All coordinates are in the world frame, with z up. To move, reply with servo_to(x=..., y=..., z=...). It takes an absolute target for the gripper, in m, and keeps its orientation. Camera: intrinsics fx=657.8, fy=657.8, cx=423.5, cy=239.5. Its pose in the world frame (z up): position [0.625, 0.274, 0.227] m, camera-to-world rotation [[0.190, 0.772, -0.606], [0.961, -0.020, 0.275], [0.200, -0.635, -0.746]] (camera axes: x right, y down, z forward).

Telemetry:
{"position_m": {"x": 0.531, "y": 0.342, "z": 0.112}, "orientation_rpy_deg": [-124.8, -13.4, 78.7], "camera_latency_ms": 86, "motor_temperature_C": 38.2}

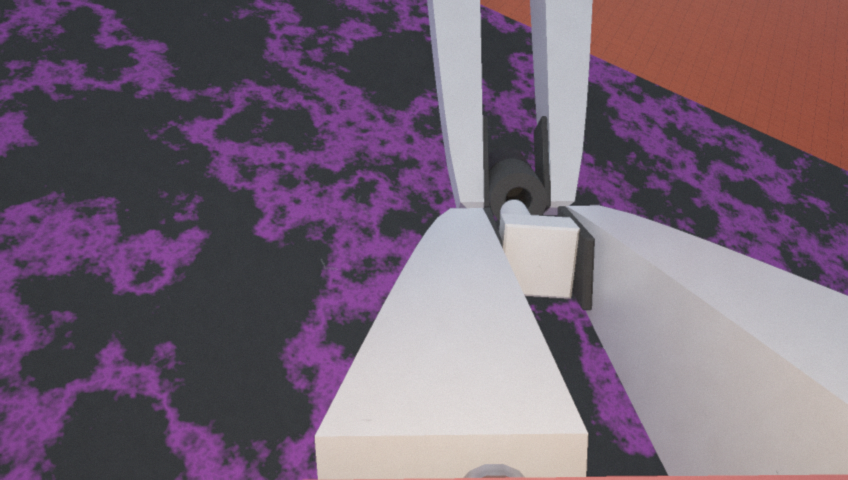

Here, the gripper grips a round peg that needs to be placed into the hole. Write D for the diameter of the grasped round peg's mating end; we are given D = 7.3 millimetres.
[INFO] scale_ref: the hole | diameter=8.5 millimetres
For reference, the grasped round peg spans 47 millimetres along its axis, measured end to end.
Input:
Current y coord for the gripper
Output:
0.342 m
